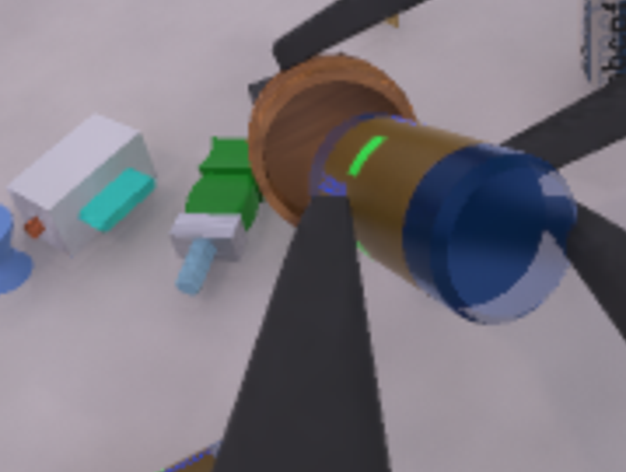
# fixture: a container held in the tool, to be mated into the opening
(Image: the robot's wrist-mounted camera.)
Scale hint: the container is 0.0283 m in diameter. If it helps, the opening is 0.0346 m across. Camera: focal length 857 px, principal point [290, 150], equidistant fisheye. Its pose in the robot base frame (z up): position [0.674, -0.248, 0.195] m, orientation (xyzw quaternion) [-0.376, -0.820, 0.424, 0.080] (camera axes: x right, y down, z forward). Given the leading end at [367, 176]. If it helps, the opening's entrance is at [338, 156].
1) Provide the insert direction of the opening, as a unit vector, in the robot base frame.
[-0.53, -0.72, -0.44]

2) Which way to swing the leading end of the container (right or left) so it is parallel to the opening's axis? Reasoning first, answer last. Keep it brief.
Leading end at [367, 176]
50 mm back along its center line: [489, 232]
If it were straight, that would be at [405, 254]
The difference has a component of 86.7 px right
At about 6.01 px/mm, that's 86.7 / 6.01 = 14.4 mm
Its rear end leans asin(14.4 / 50) = 17° that way, so its leading end points left
Answer: Right

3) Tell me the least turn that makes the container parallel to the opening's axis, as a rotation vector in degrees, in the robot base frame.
[5, 6, -15]

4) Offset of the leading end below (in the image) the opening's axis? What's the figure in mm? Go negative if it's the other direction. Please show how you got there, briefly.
Leading end at [367, 176], opening at [338, 156]
Gap along the axis ≈ 11.2 mm
Pushed straight in, it lands at [361, 164]
Its miss has a component of 8.8 px toward the bottom of the picture
Scale that way ≈ 4.27 px/mm
Offset = 8.8 / 4.27 = 2.1 mm
Answer: 2.1

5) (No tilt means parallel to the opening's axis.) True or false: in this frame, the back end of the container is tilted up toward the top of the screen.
True

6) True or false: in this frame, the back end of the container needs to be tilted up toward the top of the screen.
False

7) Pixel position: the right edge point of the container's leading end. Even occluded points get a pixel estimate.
[417, 173]

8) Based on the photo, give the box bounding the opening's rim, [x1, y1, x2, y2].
[263, 80, 413, 228]

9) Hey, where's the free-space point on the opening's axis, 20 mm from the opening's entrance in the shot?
[347, 178]

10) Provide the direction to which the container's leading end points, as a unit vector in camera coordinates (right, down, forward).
[-0.32, -0.16, 0.93]

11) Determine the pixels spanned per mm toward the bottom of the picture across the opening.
4.3
